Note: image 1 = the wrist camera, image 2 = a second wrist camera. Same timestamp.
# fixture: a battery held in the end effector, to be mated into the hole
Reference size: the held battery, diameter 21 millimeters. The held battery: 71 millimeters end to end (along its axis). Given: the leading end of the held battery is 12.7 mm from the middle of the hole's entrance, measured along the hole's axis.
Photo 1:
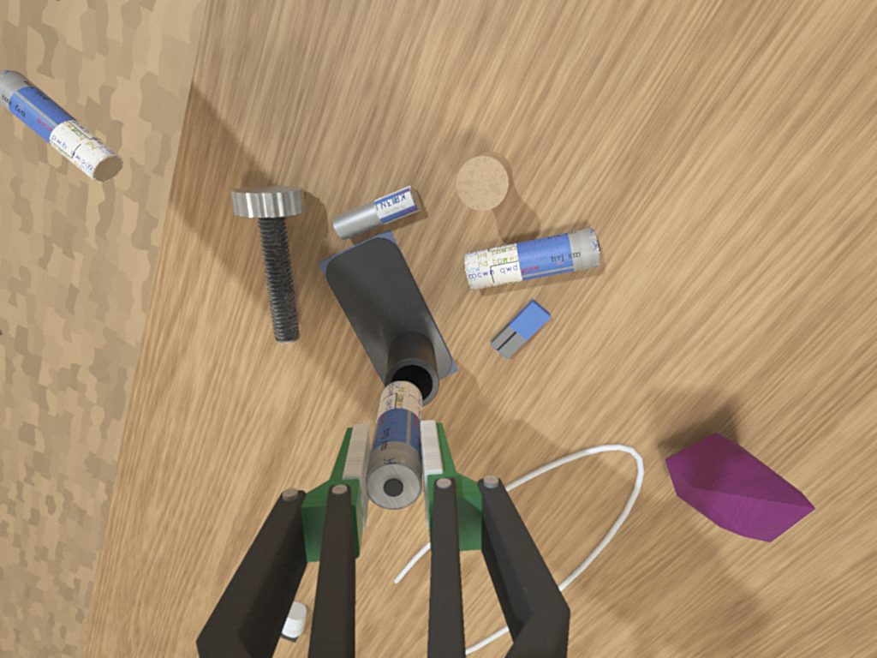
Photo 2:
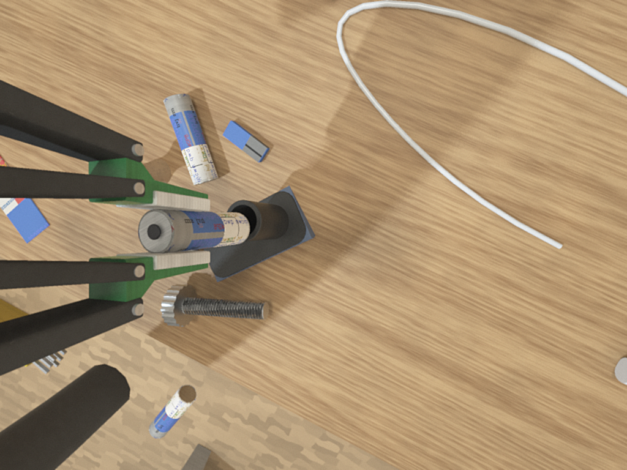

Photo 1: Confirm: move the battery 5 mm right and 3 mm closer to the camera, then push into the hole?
Yes. It's already straight, so go ahead.
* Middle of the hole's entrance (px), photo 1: (411, 384)
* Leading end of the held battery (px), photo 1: (401, 399)
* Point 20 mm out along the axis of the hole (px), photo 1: (412, 400)
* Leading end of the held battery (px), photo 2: (235, 228)
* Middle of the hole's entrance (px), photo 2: (242, 220)
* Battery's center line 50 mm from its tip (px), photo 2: (184, 230)
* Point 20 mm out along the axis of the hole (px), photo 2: (226, 220)
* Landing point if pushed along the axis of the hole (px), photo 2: (245, 228)
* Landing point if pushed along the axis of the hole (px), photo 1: (401, 389)
